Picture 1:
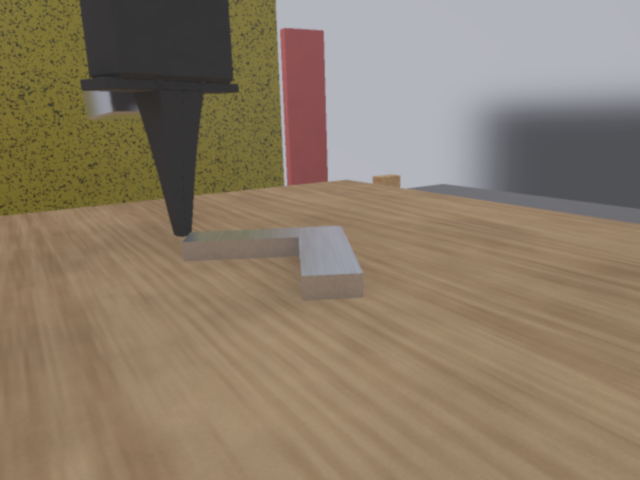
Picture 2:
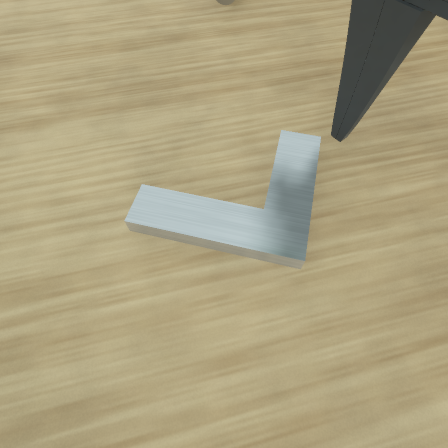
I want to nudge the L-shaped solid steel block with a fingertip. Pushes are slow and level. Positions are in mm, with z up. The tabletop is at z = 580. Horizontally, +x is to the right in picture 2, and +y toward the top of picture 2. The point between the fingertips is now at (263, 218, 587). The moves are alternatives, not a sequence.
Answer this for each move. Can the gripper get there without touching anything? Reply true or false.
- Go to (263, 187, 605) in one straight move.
true
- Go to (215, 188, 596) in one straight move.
false
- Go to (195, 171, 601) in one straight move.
false
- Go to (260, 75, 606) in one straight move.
true
